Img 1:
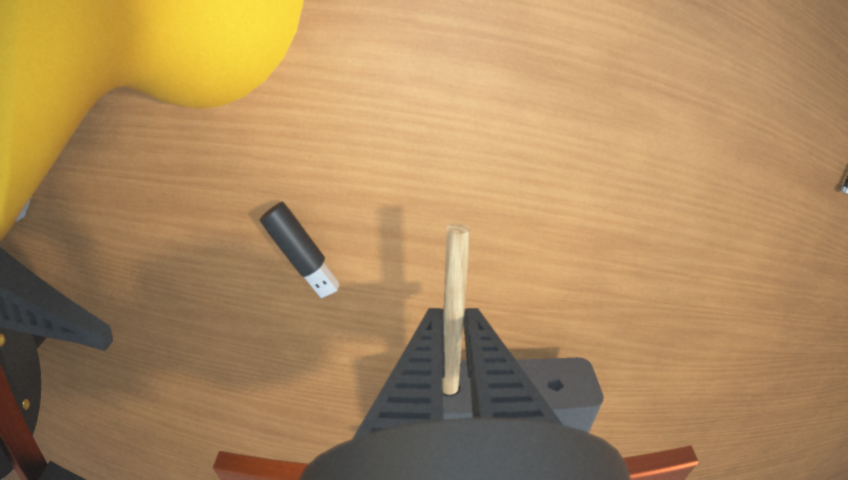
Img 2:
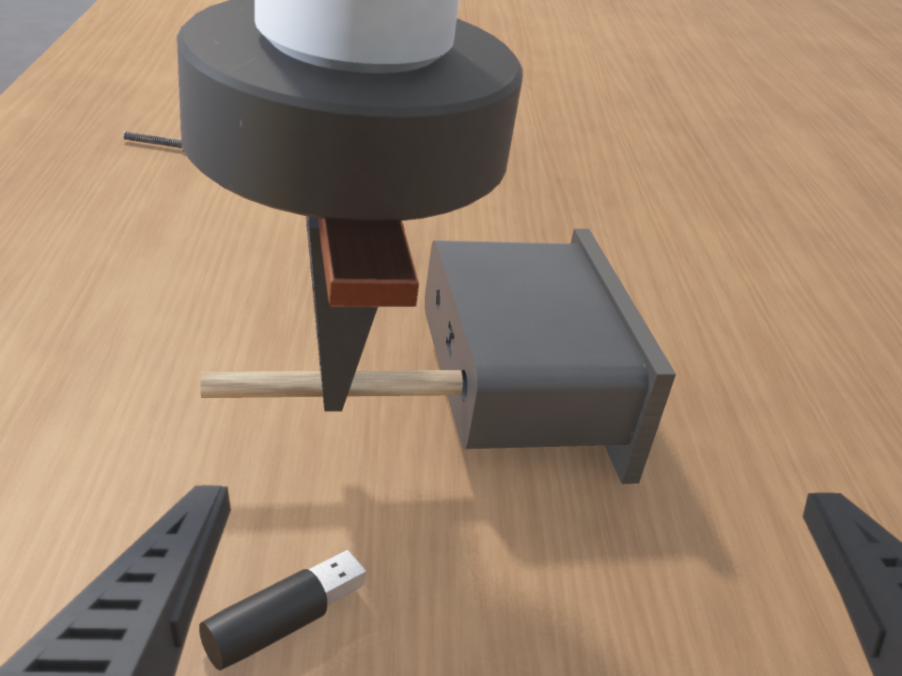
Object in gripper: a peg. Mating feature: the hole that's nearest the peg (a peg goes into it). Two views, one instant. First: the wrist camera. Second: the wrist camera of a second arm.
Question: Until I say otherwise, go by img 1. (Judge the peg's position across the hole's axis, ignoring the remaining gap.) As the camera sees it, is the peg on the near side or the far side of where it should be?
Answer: the near side
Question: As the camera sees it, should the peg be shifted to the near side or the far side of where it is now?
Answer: the far side
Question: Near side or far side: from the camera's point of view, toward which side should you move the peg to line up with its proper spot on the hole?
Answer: Far side
